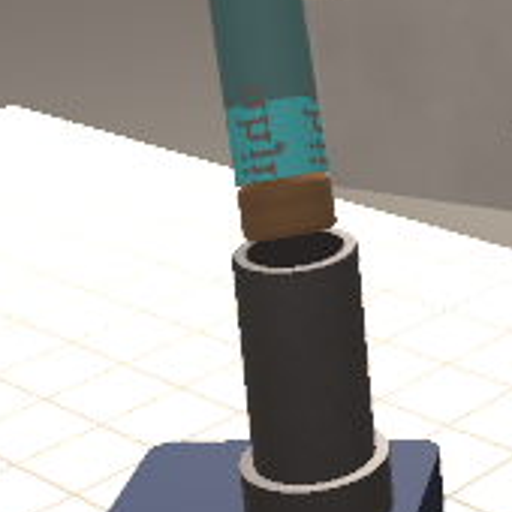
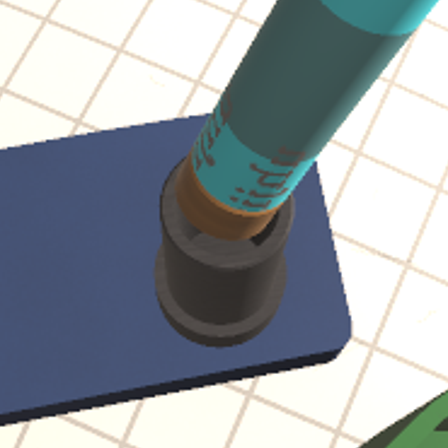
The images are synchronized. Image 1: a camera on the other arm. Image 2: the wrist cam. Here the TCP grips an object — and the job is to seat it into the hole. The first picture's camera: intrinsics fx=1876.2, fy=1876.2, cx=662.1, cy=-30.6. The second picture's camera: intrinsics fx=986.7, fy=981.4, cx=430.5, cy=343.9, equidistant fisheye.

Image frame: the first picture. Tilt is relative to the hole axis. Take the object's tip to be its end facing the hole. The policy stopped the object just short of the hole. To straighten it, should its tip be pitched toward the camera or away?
Its tip should be pitched away from the camera.
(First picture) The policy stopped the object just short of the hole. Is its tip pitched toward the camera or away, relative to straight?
Its tip is pitched toward the camera.
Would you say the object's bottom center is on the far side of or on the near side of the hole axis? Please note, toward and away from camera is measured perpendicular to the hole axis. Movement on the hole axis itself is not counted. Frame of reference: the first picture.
Near side
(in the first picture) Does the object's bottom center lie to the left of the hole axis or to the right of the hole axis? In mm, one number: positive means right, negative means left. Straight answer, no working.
-0.4
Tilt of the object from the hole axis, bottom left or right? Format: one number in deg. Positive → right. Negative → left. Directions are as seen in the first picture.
3
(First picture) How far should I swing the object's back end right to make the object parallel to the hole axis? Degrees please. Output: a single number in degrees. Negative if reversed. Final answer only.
3
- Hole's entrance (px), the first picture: [294, 248]
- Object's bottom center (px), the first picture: [291, 236]
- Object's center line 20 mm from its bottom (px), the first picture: [271, 102]
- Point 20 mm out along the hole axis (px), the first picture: [282, 120]
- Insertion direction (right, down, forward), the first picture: [0.04, 0.97, 0.24]
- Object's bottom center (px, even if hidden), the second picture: [222, 198]
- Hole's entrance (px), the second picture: [227, 204]
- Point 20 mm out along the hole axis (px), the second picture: [233, 147]
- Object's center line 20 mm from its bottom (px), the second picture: [277, 113]
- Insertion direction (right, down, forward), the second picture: [-0.23, 0.20, 0.95]
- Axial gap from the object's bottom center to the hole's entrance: 2.3 mm
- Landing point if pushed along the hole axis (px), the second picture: [221, 204]
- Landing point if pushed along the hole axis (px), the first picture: [292, 250]
